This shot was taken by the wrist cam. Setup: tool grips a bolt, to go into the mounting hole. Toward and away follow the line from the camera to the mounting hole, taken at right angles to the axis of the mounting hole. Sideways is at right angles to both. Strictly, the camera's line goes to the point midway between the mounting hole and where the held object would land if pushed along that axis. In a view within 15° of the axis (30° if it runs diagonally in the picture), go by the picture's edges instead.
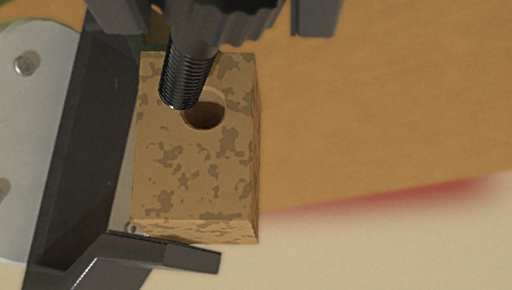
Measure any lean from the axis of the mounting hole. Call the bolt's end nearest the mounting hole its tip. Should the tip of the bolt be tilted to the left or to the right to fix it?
The tip should be tilted to the right.
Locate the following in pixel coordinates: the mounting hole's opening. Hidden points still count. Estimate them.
(203, 108)
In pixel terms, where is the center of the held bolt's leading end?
(178, 92)
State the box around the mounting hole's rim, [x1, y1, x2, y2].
[182, 88, 224, 127]
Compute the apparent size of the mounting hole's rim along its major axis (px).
42
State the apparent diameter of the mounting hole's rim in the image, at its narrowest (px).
39
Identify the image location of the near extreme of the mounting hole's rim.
(211, 126)
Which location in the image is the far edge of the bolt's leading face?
(171, 74)
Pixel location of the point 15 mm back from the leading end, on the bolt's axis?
(191, 50)
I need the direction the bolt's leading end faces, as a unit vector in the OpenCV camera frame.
[-0.38, 0.18, 0.91]
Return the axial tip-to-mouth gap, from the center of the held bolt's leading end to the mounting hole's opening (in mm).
7
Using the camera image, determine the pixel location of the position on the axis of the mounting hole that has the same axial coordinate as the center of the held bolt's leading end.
(197, 92)
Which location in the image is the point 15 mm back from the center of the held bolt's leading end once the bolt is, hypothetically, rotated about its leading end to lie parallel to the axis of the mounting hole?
(158, 48)
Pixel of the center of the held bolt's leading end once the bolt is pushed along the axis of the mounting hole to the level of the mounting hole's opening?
(186, 108)
